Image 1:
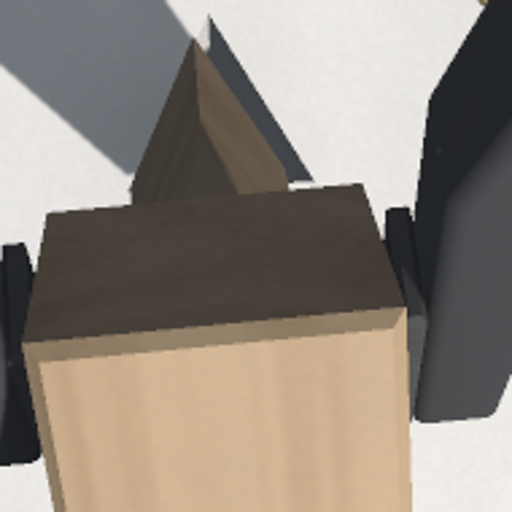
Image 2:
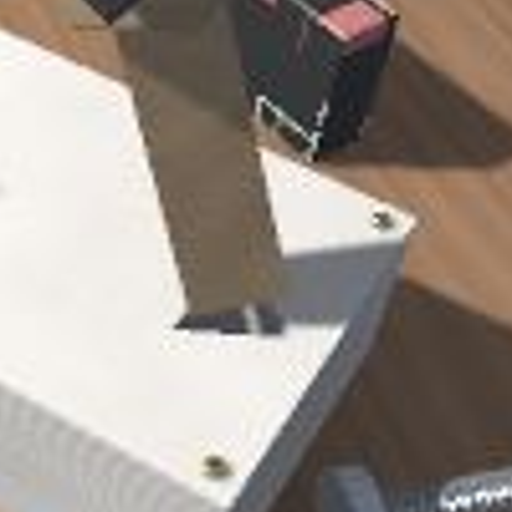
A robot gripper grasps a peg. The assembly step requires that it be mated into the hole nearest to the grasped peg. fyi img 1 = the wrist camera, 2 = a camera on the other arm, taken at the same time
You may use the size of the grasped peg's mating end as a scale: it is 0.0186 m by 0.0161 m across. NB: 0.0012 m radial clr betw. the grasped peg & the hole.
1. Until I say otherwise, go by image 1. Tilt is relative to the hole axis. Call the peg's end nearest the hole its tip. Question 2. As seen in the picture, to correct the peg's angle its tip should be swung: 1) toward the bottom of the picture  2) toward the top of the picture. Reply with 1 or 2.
1

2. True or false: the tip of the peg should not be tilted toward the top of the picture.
True

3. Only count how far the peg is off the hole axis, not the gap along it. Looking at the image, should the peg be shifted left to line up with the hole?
No

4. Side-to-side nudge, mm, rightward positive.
1.6 mm

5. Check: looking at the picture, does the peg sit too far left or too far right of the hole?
Too far left

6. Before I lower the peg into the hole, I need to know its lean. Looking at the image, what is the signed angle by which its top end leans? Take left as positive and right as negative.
-2°

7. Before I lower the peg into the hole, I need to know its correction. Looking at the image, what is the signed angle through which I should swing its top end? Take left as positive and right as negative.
2°

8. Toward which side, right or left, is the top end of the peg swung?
right

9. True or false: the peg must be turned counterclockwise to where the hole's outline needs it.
False

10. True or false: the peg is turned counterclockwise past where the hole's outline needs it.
True

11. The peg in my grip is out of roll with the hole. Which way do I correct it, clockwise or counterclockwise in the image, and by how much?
Clockwise, by 2°.
